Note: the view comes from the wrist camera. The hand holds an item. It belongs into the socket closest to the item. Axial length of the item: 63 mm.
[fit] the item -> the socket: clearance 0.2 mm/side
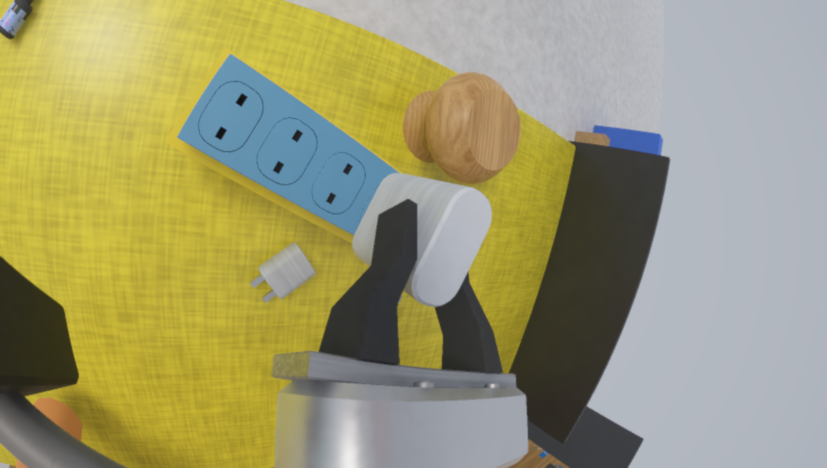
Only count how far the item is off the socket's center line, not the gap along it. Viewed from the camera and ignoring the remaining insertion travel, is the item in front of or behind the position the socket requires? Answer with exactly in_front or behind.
in_front
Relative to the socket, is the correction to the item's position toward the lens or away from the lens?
Away from the lens
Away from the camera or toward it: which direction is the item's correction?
Away from the camera.
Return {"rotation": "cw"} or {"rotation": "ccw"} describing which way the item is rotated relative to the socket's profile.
{"rotation": "ccw"}
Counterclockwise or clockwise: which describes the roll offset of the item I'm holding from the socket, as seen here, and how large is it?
Counterclockwise, 3°.
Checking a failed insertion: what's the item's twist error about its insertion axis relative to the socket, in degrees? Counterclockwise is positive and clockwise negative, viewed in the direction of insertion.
3°
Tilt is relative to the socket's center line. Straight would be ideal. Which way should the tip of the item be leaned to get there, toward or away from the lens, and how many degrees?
Toward the lens, 2°
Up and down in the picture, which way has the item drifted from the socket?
Down
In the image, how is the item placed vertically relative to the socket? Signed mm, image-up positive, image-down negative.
-8.2 mm
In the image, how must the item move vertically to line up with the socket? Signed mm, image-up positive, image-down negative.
+8.2 mm
